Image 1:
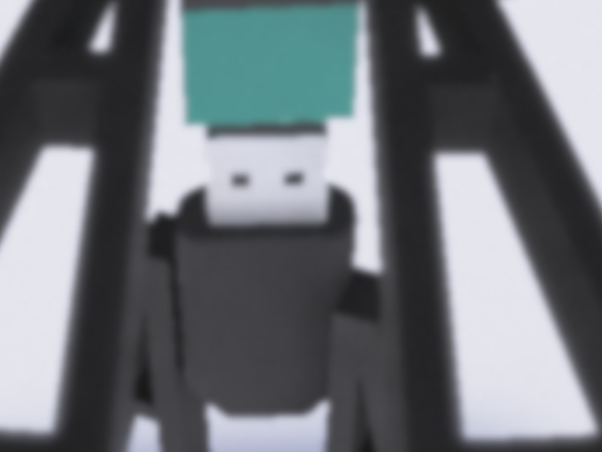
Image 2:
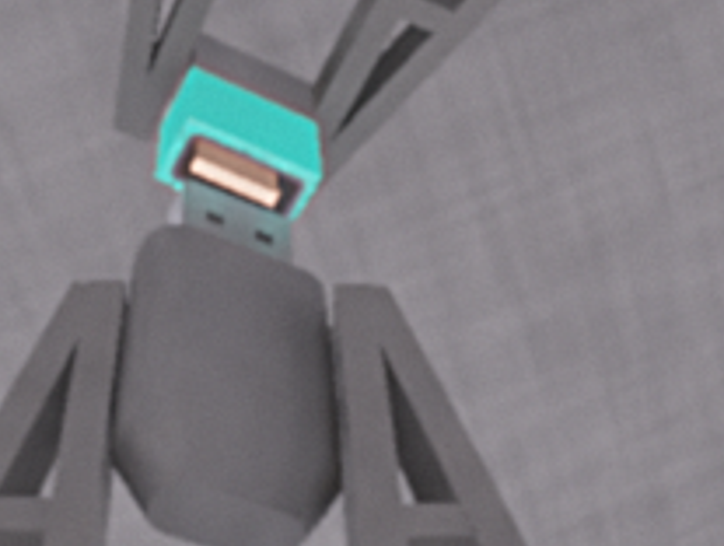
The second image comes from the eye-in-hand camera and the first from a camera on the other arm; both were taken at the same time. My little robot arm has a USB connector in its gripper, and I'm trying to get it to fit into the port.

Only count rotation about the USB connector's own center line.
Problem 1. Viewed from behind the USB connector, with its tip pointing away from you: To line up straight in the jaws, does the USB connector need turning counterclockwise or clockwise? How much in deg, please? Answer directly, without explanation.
Counterclockwise, 24.0 degrees
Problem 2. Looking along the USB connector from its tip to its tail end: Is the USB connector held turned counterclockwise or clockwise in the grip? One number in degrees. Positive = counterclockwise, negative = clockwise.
+24.0
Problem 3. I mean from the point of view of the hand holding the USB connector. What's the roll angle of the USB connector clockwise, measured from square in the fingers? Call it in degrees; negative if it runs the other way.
+24.0
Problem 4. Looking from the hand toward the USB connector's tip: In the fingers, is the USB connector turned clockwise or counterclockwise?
Clockwise
